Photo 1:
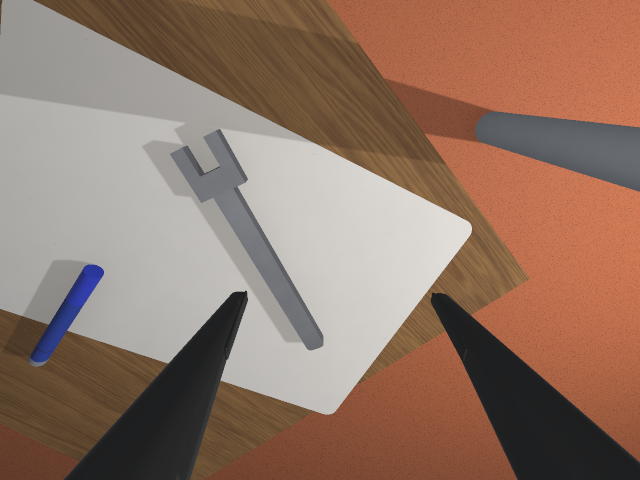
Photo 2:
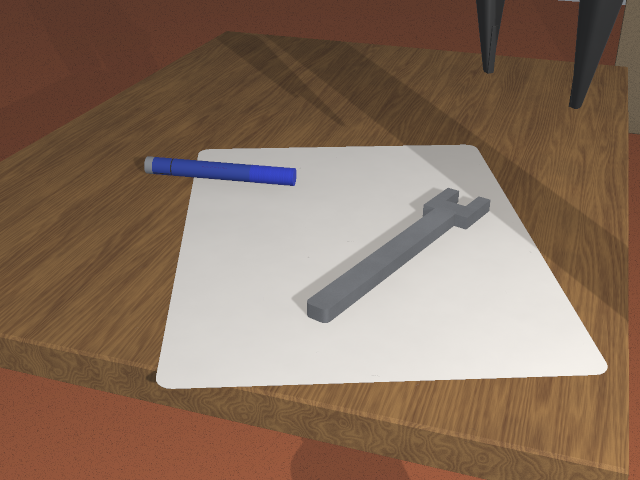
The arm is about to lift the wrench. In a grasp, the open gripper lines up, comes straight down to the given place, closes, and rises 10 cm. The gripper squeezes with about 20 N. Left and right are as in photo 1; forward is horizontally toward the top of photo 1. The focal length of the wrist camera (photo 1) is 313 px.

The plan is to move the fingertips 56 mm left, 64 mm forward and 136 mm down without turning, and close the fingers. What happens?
The fingers miss it, and close on air.
